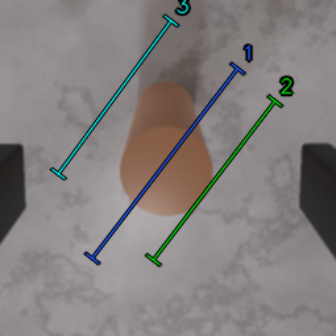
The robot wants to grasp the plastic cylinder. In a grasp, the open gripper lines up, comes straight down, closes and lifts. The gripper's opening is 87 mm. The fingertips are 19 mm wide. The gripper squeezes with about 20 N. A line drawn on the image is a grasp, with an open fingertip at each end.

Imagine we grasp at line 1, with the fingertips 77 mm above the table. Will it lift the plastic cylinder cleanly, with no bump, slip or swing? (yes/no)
yes
